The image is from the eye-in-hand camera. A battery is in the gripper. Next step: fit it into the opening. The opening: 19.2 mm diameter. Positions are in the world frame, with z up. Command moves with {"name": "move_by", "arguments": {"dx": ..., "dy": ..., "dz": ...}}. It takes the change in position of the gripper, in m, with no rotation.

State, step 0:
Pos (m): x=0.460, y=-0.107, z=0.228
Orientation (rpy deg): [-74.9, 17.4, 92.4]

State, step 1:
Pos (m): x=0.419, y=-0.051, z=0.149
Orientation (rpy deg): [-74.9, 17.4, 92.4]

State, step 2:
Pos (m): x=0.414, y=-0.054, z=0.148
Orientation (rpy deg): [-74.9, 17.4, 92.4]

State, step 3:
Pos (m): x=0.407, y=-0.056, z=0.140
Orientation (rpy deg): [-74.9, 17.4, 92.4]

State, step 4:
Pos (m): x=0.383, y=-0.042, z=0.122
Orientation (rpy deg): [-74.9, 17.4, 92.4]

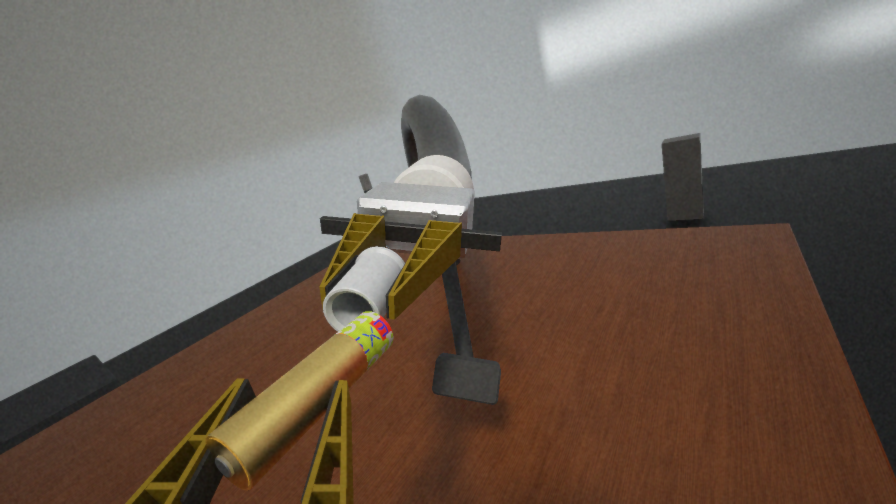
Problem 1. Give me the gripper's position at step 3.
x=0.407, y=-0.056, z=0.140

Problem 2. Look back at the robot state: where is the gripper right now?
x=0.383, y=-0.042, z=0.122

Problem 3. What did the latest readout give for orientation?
[-74.9, 17.4, 92.4]

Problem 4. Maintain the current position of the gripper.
{"name": "move_by", "arguments": {"dx": 0.000, "dy": 0.000, "dz": 0.000}}
